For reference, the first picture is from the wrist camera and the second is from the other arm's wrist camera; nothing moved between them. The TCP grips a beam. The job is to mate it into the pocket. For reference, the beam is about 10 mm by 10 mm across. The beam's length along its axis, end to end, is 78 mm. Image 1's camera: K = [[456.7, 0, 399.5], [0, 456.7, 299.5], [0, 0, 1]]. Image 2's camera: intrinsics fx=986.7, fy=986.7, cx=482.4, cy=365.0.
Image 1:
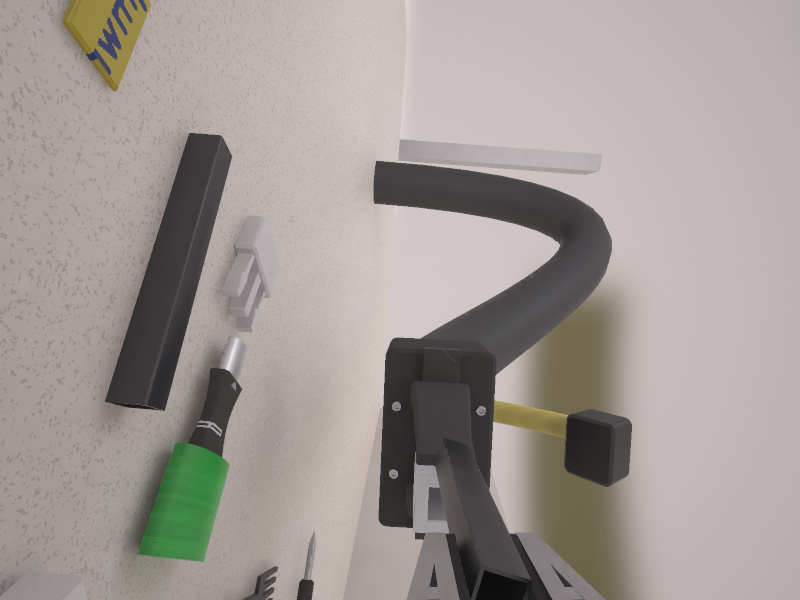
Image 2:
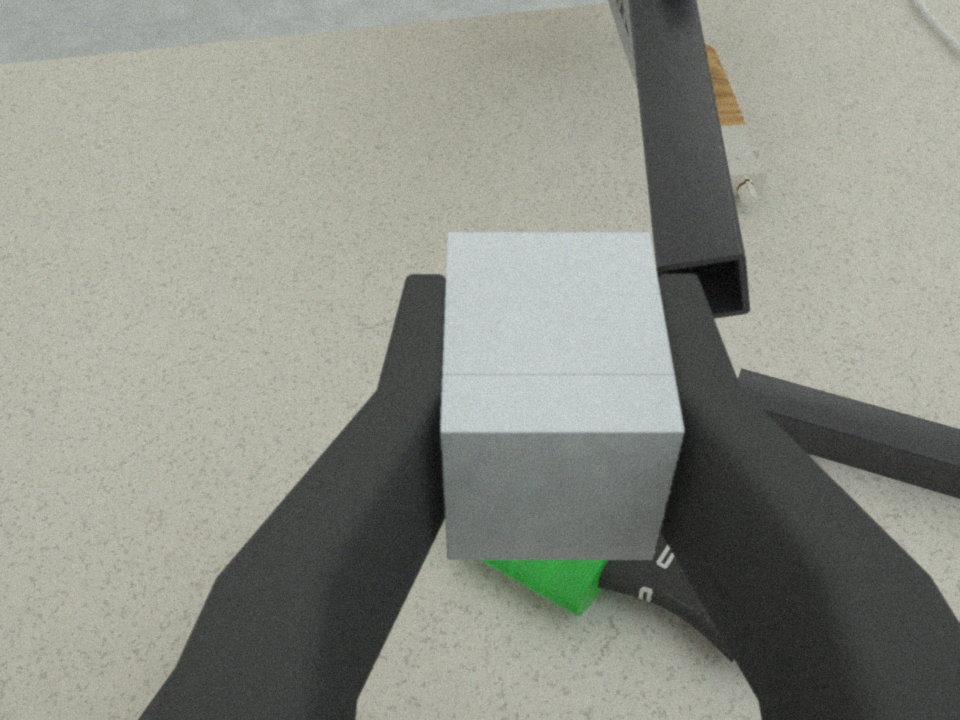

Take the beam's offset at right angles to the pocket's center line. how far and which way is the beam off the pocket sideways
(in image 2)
18 mm right

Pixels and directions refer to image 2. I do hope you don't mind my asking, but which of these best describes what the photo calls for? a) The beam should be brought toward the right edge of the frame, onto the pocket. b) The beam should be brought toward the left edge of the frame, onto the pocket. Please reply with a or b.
b

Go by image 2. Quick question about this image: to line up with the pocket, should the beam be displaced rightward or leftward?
It should be displaced leftward.

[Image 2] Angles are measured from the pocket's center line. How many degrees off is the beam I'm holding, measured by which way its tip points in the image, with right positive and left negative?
-3°

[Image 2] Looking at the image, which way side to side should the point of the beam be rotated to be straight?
Right

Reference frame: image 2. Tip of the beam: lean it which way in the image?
Right
